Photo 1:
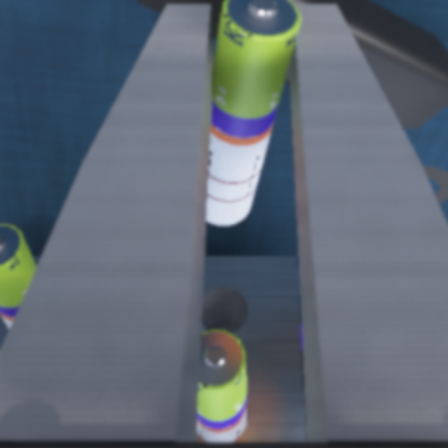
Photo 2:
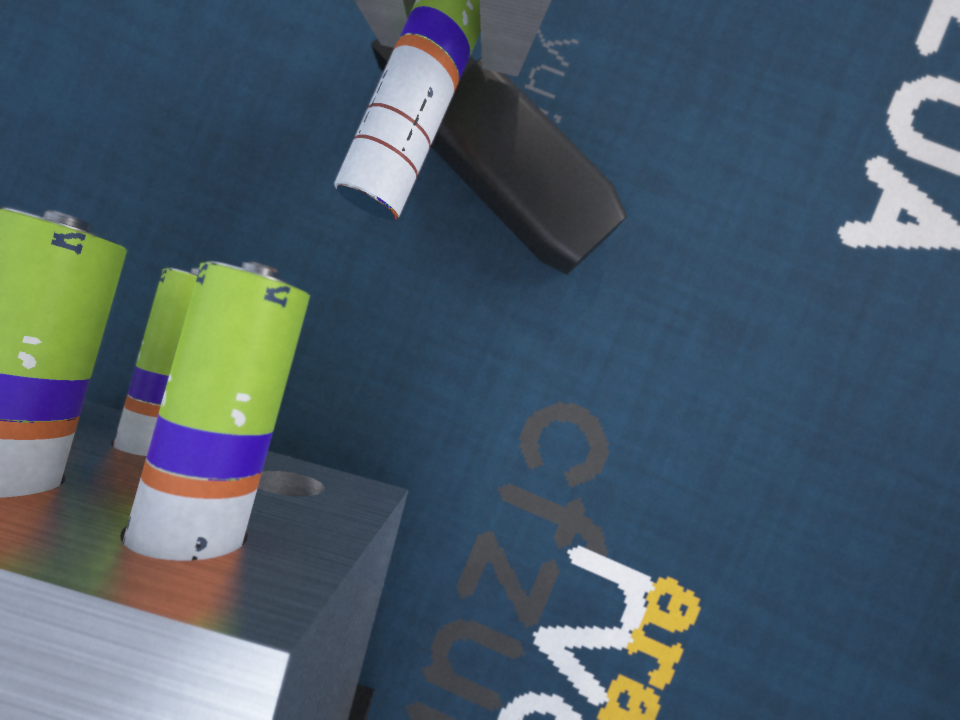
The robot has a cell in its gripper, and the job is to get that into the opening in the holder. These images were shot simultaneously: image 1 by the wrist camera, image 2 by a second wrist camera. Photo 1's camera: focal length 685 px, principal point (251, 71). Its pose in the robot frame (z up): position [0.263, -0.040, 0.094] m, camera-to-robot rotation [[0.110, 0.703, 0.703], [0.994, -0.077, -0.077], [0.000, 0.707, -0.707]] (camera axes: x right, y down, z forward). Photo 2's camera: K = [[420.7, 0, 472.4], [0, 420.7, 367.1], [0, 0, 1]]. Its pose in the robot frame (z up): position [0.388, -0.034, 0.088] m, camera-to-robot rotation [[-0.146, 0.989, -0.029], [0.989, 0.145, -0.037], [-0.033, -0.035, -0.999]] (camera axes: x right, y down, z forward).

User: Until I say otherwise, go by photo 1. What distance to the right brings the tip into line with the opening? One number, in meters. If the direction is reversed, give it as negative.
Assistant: -0.0008
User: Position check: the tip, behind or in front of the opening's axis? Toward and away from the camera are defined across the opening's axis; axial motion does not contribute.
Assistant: In front
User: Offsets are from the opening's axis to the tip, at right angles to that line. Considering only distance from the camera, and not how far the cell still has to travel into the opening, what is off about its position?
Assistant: It is too close to the camera
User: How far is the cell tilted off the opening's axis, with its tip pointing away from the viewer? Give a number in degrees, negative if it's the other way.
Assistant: 1
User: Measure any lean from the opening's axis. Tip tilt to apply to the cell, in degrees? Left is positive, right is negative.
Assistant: -9°
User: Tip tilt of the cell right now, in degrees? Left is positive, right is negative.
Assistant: +9°
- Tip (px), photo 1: (221, 200)
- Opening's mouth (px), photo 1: (223, 310)
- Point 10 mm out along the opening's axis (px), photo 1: (222, 289)
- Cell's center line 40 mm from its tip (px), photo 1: (257, 33)
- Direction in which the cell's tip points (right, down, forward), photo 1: [-0.15, 0.70, 0.70]
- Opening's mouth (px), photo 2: (288, 483)
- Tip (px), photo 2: (366, 203)
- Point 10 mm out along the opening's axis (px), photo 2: (305, 420)
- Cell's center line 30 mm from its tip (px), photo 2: (443, 29)
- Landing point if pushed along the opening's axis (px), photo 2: (289, 486)
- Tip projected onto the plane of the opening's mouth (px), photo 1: (227, 316)
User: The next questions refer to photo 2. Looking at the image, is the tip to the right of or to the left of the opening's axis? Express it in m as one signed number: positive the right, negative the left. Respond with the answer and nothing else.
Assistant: 0.0003
